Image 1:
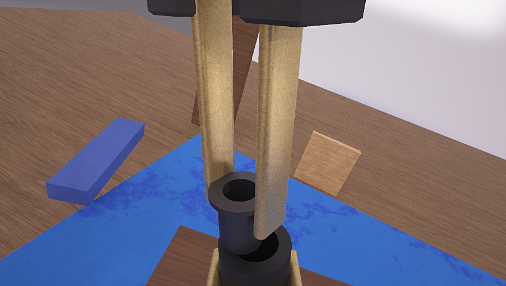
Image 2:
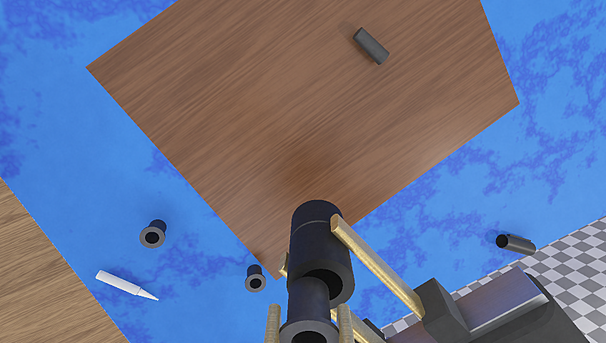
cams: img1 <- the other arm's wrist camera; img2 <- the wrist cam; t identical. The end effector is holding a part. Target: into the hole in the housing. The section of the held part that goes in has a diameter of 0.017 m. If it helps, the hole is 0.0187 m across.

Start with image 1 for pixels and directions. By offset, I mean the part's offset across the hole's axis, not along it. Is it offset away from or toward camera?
Away
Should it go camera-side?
Yes.
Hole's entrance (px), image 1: (254, 241)
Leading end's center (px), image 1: (241, 236)
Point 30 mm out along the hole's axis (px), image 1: (255, 179)
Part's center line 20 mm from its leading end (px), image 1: (240, 197)
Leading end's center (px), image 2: (308, 292)
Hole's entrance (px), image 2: (320, 285)
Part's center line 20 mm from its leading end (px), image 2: (309, 334)
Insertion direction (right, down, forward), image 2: [0.01, -0.42, 0.91]
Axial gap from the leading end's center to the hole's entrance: 0.8 mm
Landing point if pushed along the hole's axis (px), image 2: (308, 290)
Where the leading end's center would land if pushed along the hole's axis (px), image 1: (241, 238)
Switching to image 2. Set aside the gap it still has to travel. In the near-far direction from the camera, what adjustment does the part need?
Move it nearer the camera.
